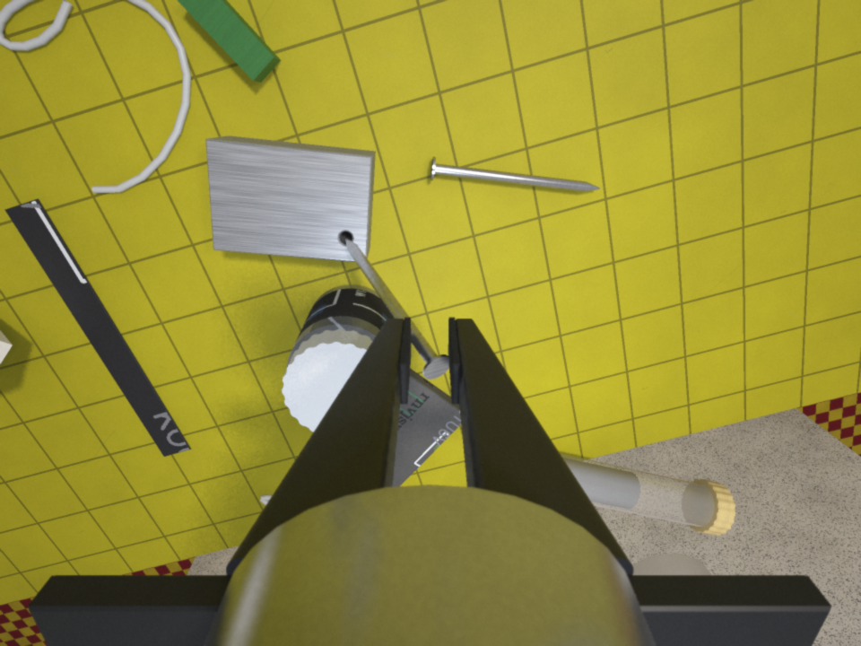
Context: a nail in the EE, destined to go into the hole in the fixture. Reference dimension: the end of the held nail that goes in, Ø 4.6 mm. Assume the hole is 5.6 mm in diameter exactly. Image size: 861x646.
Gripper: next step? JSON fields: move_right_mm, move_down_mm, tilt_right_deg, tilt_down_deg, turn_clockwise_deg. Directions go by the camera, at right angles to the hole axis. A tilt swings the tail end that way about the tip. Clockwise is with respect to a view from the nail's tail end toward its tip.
{"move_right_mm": -0.3, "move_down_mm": 0.0, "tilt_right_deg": -26, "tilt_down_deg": -21, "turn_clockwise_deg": 0}

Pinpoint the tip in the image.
[346, 238]

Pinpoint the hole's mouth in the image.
[345, 238]

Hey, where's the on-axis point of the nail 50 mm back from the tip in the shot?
[400, 315]

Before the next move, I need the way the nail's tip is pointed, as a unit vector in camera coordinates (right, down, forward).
[-0.48, -0.64, 0.59]

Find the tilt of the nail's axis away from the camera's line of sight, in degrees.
39.9°

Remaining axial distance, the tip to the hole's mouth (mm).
Hard to tell when looking along the axis: about 0 to 9 mm. A side view would help.

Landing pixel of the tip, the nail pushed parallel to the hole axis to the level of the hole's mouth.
[346, 238]
